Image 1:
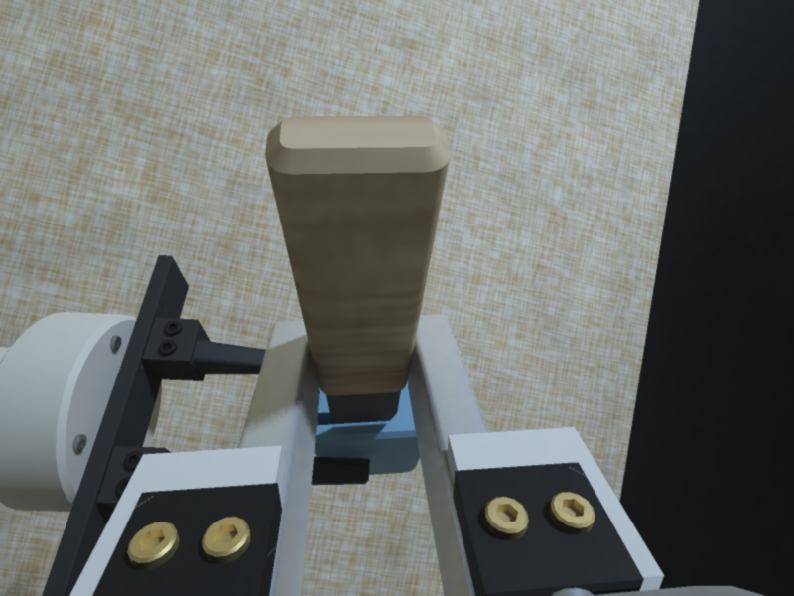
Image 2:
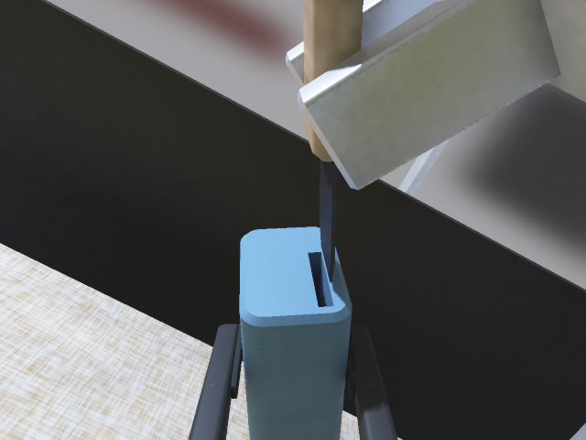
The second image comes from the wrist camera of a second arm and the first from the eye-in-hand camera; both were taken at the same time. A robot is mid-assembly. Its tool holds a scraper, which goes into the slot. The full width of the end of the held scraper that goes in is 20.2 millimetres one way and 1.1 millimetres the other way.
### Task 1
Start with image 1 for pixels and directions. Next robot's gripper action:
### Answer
Move the scraper 3.6 mm left and 2.3 mm away from the camera. Then slide it straight in.

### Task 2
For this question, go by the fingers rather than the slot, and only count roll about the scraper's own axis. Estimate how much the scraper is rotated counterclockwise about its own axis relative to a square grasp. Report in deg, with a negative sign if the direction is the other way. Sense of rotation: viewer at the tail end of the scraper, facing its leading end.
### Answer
0

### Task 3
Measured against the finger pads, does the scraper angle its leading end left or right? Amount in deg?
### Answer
left, 1°
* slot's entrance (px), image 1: (352, 417)
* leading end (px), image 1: (363, 421)
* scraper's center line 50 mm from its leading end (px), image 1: (362, 353)
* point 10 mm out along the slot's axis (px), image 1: (350, 407)
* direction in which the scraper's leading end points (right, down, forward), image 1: [-0.05, 0.54, 0.84]
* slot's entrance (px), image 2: (319, 277)
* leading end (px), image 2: (326, 263)
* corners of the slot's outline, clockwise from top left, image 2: (307, 252), (321, 251), (334, 306), (318, 307)
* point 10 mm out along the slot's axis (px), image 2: (321, 247)
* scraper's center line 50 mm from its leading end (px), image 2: (329, 81)
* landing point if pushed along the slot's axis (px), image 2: (325, 268)
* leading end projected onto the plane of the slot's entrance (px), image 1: (363, 423)

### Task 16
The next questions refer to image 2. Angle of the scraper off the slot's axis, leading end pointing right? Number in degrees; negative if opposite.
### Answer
1
